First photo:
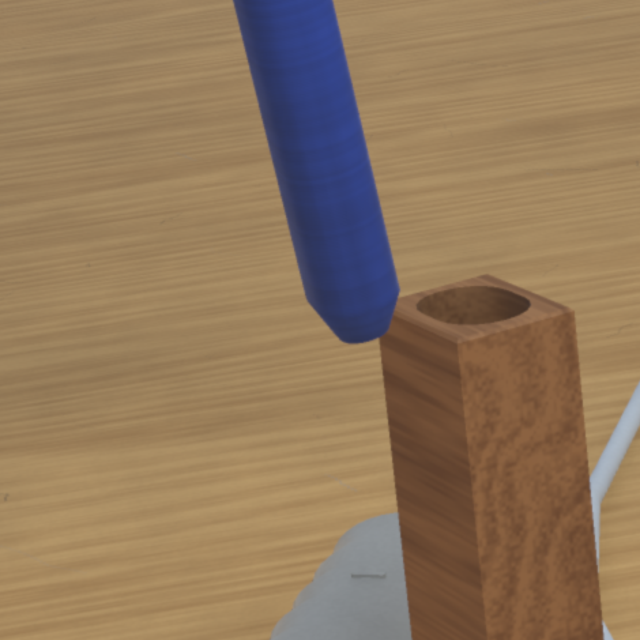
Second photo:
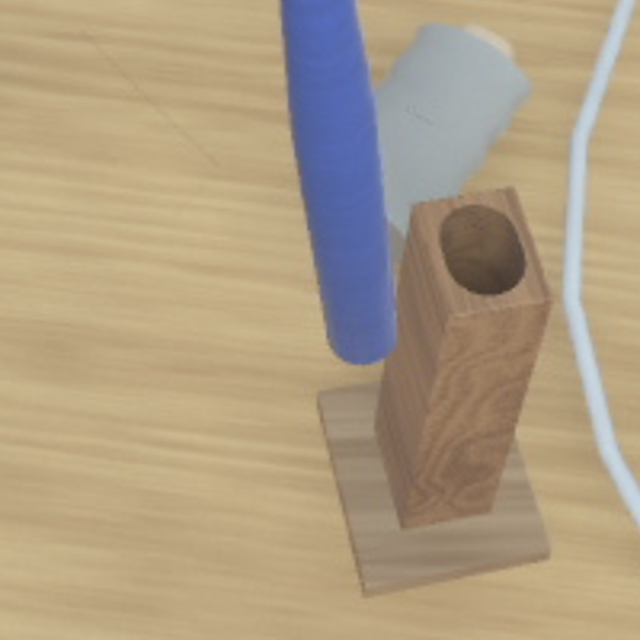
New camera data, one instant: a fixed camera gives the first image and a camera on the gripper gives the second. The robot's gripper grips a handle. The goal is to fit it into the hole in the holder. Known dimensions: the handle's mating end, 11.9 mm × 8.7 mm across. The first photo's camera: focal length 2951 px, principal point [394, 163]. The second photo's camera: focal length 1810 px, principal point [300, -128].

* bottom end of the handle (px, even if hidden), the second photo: [363, 333]
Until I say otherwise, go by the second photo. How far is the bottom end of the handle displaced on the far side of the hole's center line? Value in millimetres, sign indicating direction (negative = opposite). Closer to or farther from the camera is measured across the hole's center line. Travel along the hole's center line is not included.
-18.9
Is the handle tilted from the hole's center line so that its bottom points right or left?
right
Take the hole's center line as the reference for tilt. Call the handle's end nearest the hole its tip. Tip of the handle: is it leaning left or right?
Right.
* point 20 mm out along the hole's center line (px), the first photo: [455, 126]
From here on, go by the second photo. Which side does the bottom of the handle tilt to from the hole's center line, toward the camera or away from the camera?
away
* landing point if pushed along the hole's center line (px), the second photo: [360, 353]
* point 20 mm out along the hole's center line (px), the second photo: [501, 164]
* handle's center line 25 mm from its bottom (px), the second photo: [350, 240]
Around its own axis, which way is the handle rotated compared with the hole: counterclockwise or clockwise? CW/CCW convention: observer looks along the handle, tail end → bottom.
clockwise
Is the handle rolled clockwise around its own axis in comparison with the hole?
yes
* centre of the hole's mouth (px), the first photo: [473, 305]
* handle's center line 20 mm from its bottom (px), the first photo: [318, 148]
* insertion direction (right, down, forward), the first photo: [0.10, 0.96, 0.26]
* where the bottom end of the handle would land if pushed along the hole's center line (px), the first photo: [366, 375]
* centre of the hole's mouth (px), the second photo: [482, 249]
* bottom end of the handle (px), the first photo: [361, 328]
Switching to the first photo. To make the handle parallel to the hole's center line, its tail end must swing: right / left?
right
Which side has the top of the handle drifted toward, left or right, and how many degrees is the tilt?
Left, 6°
